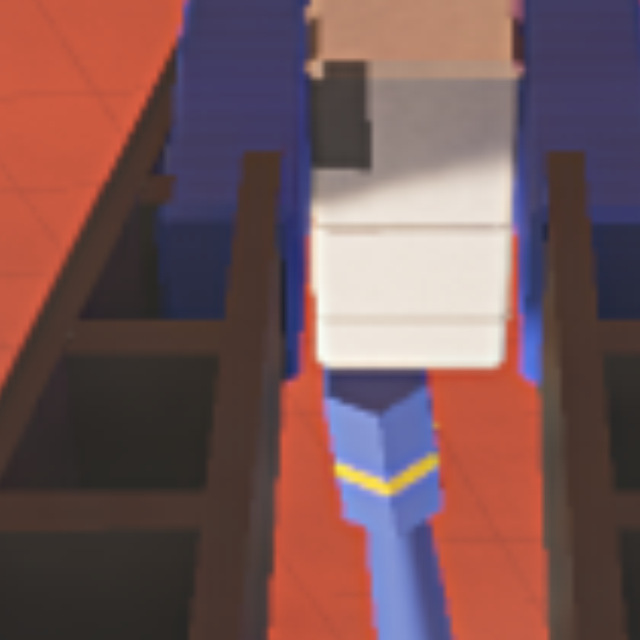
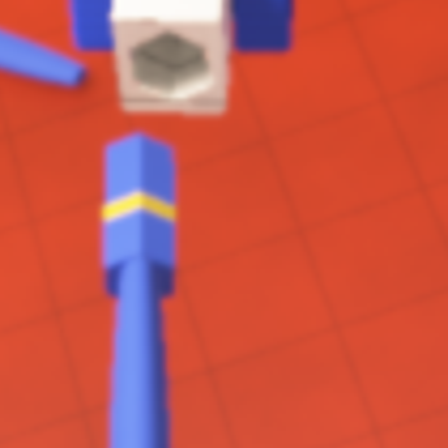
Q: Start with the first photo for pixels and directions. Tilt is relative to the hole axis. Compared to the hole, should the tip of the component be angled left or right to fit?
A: Right.

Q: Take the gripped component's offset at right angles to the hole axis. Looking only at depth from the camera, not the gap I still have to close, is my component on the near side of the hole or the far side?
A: It's on the far side.

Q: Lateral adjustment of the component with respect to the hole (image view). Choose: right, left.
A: Right

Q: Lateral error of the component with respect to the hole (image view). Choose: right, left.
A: Left

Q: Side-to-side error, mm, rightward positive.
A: -2.1 mm
